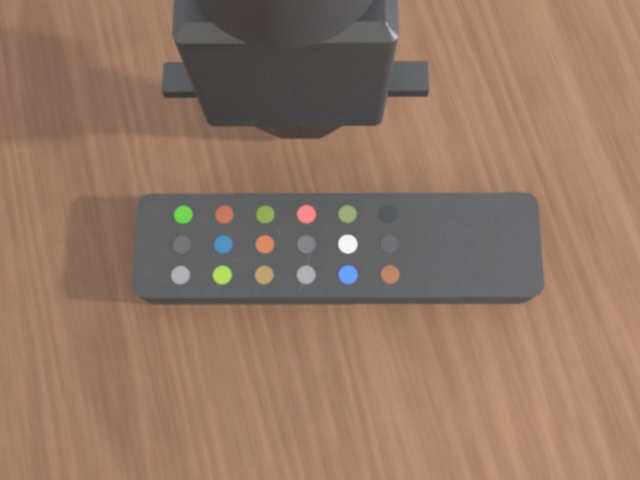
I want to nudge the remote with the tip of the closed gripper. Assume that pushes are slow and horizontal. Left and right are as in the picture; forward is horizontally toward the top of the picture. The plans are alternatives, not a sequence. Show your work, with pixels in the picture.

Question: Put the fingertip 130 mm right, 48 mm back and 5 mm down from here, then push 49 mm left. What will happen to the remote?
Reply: Center of mass: (337, 249)
Path: (625, 248) to (502, 248)
Looking along the push, its line passes 1 mm right of the center of mass.
That leaves almost no lever to turn it.
Answer: It slides along with almost no turn.

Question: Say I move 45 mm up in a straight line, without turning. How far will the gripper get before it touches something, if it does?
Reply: Path of the gripper's tip: (300, 132) to (296, 83)
Height above the table: 10 mm to 54 mm
Nothing is in the way.
Answer: All the way

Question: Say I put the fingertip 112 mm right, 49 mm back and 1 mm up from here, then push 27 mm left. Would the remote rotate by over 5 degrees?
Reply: Center of mass: (337, 249)
Path: (584, 246) to (516, 247)
The line of the push goes through the center of mass.
That leaves almost no lever to turn it.
Answer: No

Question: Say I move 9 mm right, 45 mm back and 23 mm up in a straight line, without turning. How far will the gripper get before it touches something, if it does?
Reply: Path of the gripper's tip: (300, 132) to (321, 223)
Height above the table: 10 mm to 33 mm
Nothing is in the way.
Answer: All the way

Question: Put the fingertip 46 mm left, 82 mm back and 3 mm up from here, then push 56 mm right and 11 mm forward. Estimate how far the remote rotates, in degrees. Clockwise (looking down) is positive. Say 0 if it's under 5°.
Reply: Center of mass: (337, 249)
Path: (178, 331) to (326, 301)
Looking along the push, its line passes 20 mm right of the center of mass.
The fingertip meets that side 79° from head-on, so it slides along it, and the force ends up near the center of mass.
Answer: 0

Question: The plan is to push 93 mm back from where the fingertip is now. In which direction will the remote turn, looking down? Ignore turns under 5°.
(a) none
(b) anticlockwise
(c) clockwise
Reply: Center of mass: (337, 249)
Path: (300, 132) to (299, 361)
Looking along the push, its line passes 15 mm right of the center of mass.
Pushing on the right turns it counterclockwise.
Answer: b

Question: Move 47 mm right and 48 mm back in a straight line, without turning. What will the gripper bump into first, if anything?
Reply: Path of the gripper's tip: (300, 132) to (418, 244)
Height above the table: 10 mm to 10 mm
After 34 mm, a finger hits the remote at (386, 193).
Answer: The remote

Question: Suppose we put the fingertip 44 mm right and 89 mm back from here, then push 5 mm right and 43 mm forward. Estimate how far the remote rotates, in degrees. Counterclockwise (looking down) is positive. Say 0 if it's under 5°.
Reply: Center of mass: (337, 249)
Path: (415, 350) to (426, 241)
Looking along the push, its line passes 35 mm right of the center of mass.
Pushing on the right turns it counterclockwise.
Answer: 18
